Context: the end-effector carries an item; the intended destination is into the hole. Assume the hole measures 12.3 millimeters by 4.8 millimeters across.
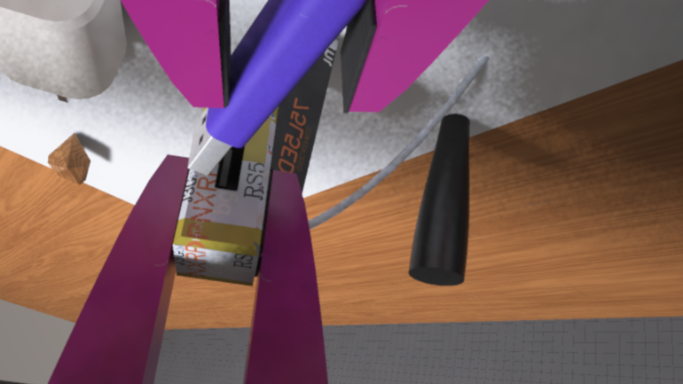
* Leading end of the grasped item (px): (200,150)
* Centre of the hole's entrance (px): (230,165)
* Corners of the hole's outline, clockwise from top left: (223,141), (245,144), (237,191), (214,188)
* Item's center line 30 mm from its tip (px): (277,48)
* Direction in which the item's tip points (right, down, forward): [-0.51, 0.46, 0.72]
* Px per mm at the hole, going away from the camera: 3.9
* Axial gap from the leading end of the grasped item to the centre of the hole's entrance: 3.1 mm
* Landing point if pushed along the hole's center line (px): (201,159)
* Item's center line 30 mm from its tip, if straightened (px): (199,33)
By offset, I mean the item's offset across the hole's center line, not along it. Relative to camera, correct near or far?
Near
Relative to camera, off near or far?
Far
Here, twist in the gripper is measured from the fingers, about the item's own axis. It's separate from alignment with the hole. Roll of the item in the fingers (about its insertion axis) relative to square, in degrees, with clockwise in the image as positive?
3°
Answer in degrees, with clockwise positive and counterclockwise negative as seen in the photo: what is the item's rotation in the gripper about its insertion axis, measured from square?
+3°
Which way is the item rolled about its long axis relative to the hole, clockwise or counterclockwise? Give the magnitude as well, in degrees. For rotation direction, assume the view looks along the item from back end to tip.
Counterclockwise, 2°
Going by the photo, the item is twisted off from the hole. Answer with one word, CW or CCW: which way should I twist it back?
CW
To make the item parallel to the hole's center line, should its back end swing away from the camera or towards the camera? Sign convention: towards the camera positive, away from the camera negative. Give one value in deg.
2
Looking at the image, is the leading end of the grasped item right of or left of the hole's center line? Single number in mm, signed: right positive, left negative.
-6.1
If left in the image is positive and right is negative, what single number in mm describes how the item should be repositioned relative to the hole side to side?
-6.1 mm
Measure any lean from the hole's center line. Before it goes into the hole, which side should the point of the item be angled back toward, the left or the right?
It should be angled back toward the right.
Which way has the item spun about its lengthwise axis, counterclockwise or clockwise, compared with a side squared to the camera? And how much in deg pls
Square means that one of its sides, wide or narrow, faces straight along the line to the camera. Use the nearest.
Counterclockwise, 21°
